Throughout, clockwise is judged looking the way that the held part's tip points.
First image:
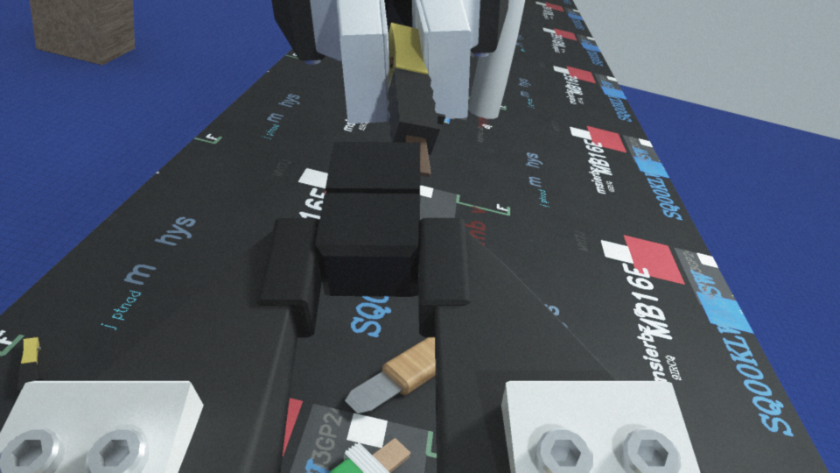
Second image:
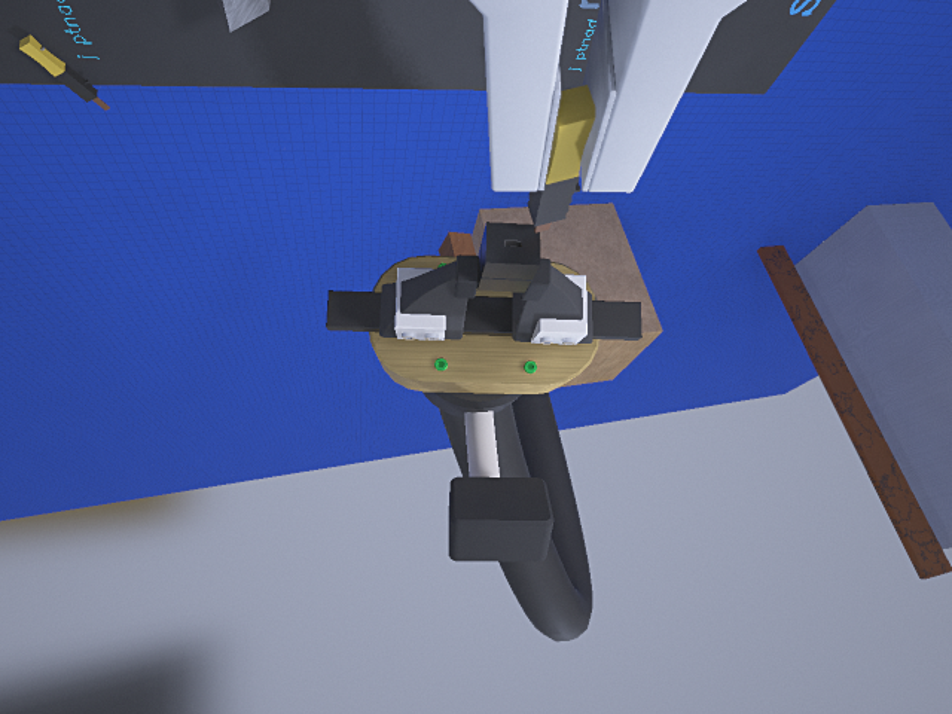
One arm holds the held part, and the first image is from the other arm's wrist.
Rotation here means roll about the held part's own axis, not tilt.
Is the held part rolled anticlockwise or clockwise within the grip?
Anticlockwise
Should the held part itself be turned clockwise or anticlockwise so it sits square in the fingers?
Clockwise
